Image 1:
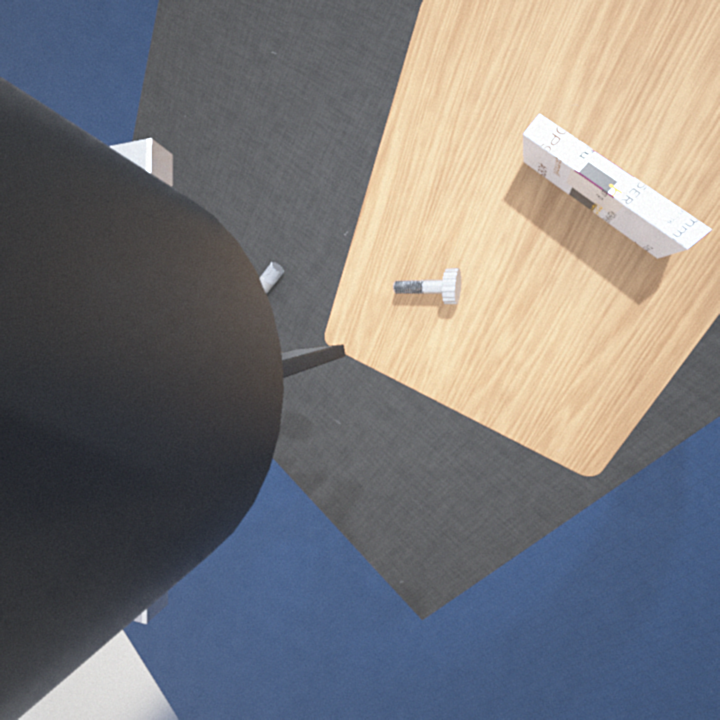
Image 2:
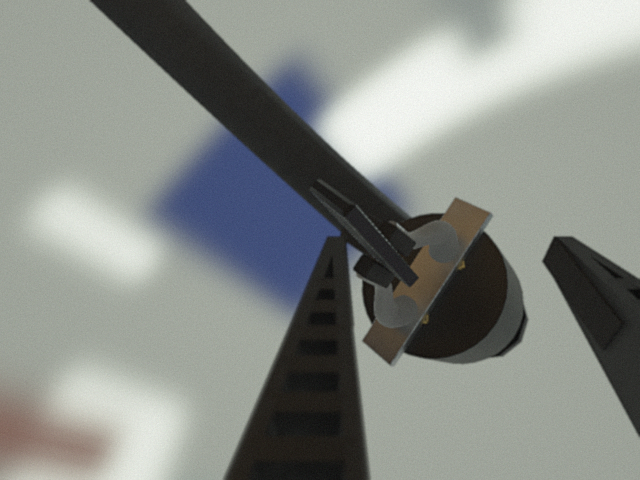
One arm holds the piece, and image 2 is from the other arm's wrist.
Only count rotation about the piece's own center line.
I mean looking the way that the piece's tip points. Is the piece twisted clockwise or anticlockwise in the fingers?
Anticlockwise

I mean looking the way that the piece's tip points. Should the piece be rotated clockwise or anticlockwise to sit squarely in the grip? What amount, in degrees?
5° clockwise

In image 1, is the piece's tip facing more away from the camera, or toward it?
Away

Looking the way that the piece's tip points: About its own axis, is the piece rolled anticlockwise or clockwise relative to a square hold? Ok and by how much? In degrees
5° anticlockwise
